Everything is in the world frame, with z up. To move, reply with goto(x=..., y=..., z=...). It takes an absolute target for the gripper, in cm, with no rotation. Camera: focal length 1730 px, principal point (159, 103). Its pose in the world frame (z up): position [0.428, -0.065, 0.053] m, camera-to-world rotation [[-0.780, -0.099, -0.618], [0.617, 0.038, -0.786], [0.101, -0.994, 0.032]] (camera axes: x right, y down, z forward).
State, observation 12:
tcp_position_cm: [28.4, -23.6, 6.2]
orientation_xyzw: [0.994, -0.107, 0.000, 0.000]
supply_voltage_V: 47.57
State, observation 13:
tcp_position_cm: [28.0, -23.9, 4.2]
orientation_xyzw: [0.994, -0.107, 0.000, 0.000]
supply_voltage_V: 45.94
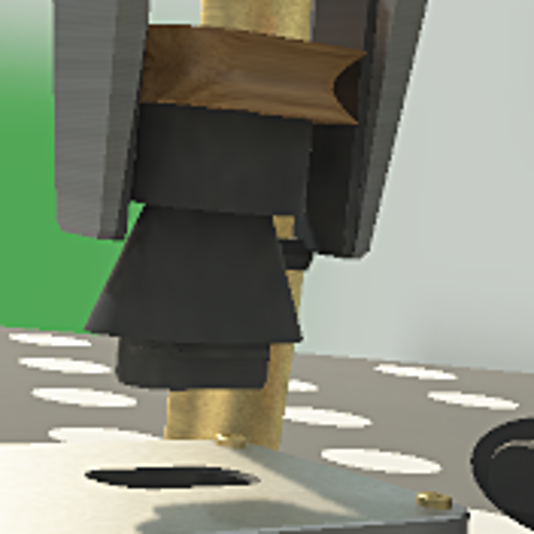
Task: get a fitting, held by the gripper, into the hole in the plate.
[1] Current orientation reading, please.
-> [0.994, -0.107, 0.000, 0.000]
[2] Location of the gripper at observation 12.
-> [28.4, -23.6, 6.2]
